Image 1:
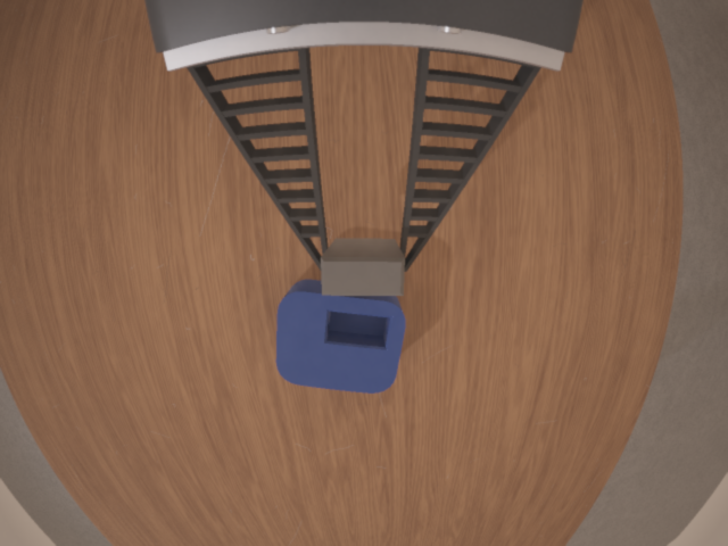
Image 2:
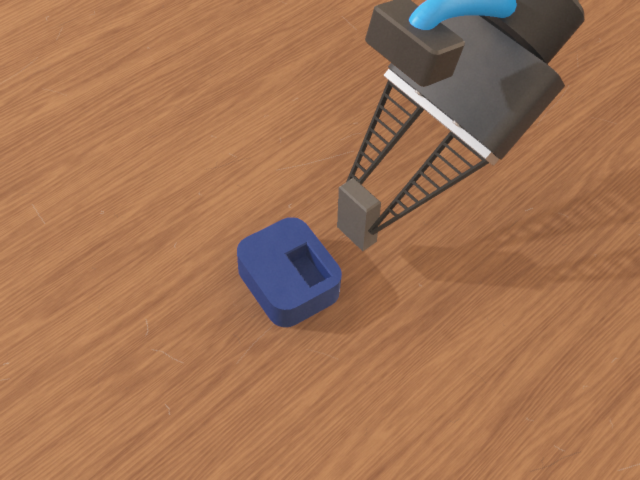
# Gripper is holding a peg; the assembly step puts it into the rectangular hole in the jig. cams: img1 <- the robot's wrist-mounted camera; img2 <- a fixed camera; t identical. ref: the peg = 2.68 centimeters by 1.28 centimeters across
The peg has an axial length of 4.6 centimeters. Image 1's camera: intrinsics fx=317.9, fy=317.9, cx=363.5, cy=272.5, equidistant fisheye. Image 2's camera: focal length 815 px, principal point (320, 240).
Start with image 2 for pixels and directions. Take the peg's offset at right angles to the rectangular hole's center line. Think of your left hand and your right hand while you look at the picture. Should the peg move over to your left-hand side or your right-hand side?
It should move over to the left-hand side.
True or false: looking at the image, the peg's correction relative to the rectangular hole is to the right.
False
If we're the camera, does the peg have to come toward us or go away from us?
toward us
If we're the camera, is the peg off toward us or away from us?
away from us
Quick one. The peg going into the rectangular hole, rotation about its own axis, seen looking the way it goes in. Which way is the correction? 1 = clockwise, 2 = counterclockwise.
1
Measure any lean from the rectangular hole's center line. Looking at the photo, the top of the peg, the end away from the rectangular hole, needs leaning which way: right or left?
right
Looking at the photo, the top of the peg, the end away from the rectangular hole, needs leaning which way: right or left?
right
